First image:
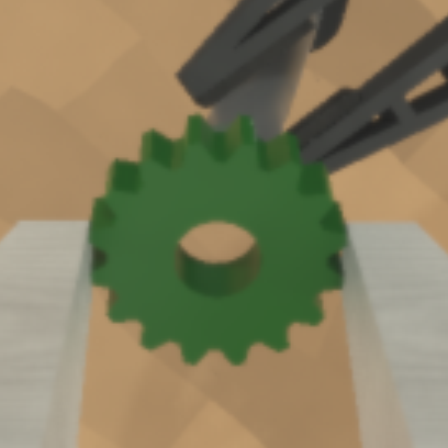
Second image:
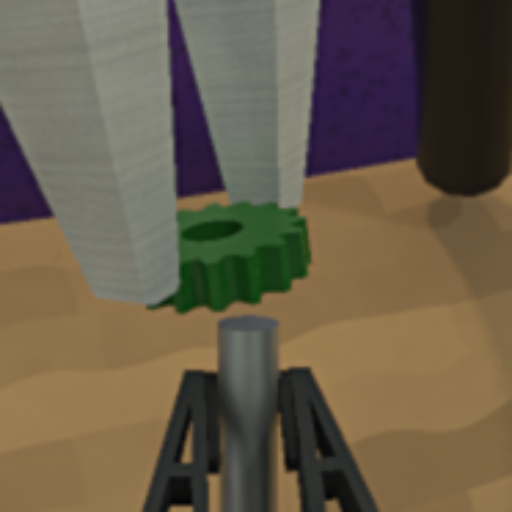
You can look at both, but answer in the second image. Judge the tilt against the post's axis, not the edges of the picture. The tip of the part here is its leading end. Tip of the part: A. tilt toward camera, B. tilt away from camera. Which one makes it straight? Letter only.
A
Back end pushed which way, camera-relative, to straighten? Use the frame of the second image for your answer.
Away from the camera.
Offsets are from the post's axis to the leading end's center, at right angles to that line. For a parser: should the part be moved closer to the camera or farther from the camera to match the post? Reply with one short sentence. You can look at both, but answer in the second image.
It should be moved closer to the camera.
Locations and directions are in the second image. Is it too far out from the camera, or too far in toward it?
Too far out from the camera, 3 mm.
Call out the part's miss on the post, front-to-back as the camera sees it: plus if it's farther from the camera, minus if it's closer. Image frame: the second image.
+3 mm
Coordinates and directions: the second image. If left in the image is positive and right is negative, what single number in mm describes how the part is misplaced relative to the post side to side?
+5 mm
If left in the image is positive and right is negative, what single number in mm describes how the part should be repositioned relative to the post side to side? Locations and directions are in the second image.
-5 mm
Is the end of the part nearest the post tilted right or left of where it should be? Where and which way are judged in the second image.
right
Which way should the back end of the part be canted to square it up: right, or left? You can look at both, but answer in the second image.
It should be canted right.
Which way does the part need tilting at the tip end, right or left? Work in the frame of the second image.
Left
